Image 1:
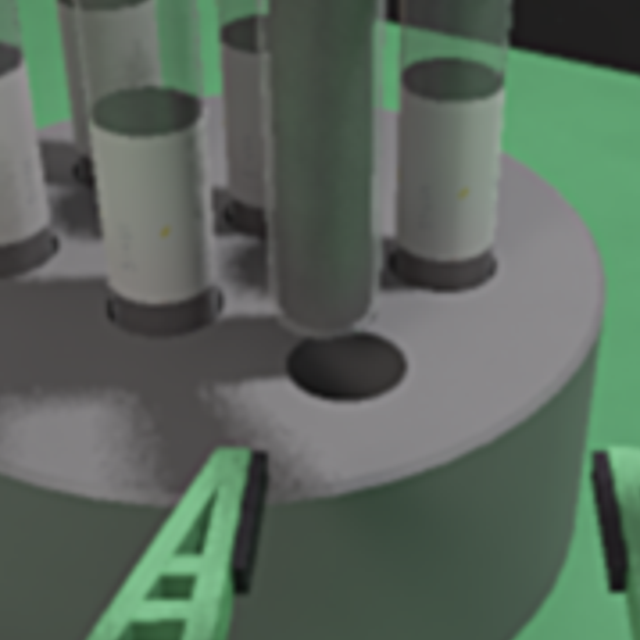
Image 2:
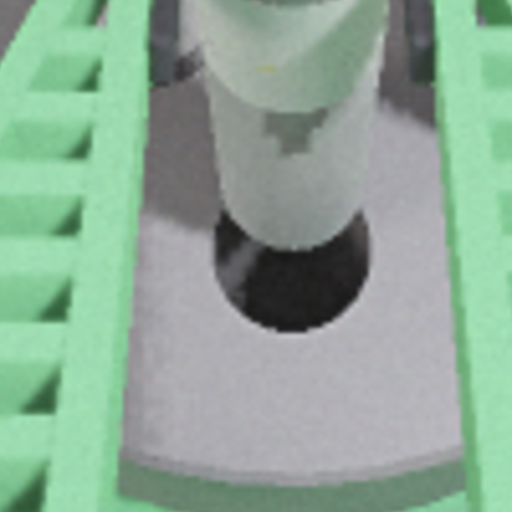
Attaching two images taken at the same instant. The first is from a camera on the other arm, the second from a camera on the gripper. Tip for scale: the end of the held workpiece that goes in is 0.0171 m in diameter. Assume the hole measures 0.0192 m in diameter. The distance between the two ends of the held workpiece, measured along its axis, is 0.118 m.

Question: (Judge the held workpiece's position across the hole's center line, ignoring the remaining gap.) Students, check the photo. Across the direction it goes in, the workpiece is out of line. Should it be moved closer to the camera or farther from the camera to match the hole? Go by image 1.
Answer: Closer

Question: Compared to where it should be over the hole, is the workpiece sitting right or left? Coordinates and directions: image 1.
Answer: left

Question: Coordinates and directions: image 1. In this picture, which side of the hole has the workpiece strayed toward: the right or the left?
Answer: It has strayed toward the left.
